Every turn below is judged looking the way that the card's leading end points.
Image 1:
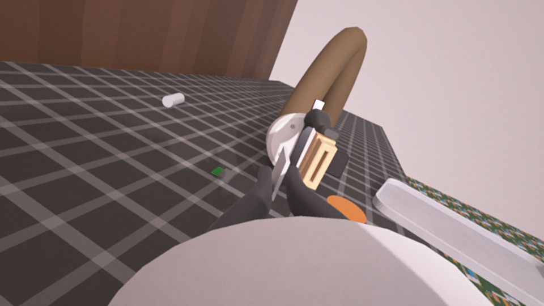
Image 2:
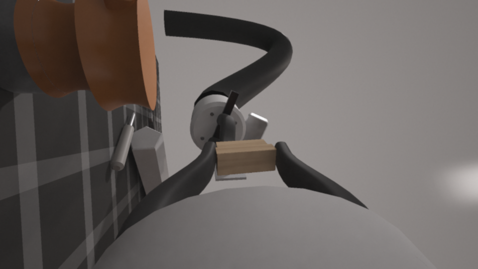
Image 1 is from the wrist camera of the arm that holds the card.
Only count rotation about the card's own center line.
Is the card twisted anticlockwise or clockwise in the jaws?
clockwise
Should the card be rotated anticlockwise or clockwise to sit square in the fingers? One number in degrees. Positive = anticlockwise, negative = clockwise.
21
